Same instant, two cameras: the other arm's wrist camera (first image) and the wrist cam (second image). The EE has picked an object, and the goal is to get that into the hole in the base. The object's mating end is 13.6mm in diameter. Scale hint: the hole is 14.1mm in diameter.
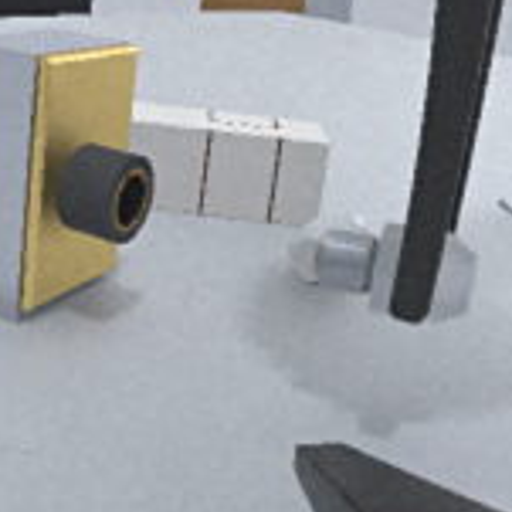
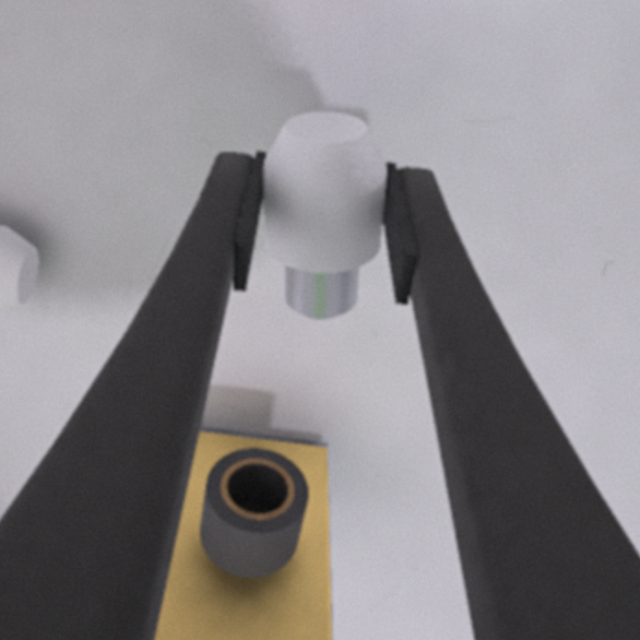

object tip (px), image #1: [317, 255]
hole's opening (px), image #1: [131, 200]
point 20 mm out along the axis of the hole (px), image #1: [200, 220]
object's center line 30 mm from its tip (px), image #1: [448, 280]
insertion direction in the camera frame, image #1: [-0.83, -0.21, 0.51]
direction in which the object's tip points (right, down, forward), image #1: [-0.91, -0.16, 0.39]
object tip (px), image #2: [320, 304]
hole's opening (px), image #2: [257, 487]
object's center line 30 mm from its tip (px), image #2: [324, 157]
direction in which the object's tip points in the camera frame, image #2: [-0.01, 0.86, 0.51]
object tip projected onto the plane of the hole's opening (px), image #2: [280, 495]
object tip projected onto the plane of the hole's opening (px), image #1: [120, 199]
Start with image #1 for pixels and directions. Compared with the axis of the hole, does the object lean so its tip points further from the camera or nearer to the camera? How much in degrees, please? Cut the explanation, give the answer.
nearer, 8°
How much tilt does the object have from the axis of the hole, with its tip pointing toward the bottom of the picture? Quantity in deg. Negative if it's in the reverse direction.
5
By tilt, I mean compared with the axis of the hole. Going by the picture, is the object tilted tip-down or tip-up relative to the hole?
tip-down
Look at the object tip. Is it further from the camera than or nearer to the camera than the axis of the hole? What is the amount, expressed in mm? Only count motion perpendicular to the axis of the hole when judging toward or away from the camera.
nearer, 5.3 mm
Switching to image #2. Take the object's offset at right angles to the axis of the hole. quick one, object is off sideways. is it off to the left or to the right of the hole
to the right
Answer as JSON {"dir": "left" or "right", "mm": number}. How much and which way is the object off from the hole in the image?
{"dir": "right", "mm": 5.3}
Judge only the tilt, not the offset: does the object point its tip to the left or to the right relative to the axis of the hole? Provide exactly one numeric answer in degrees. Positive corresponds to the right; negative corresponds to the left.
8
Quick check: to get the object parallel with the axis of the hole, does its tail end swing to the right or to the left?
right
